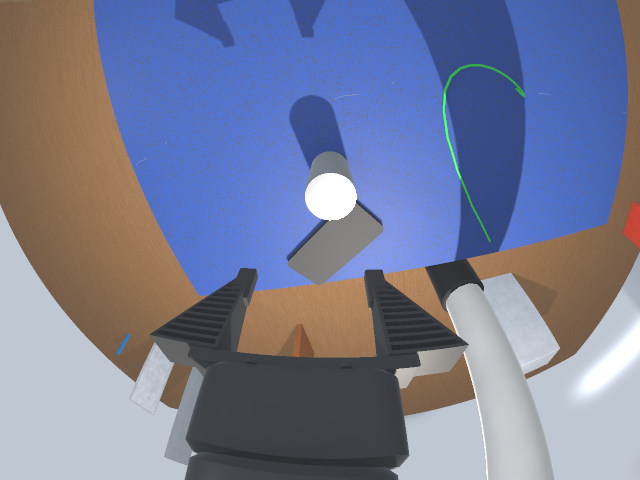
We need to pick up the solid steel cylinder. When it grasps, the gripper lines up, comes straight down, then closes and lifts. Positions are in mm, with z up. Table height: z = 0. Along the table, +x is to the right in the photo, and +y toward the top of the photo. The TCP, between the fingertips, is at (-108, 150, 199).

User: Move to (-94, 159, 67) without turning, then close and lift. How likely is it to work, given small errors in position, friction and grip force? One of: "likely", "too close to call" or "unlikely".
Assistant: too close to call

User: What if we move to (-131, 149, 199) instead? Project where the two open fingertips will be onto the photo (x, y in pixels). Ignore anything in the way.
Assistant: (222, 272) and (324, 275)

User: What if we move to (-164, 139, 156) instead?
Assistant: (205, 245) and (280, 246)
